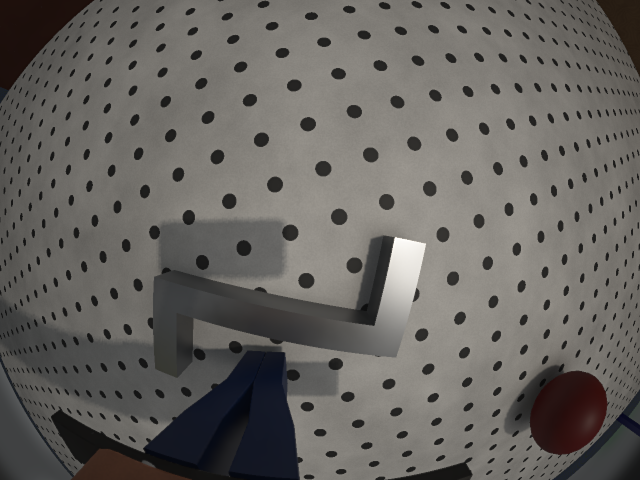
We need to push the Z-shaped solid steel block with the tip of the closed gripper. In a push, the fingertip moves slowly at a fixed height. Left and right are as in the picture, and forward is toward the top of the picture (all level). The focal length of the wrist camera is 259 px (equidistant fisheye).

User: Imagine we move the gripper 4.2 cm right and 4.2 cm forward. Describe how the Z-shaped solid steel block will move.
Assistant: It slides, and turns counterclockwise by about 20° (seen from above).
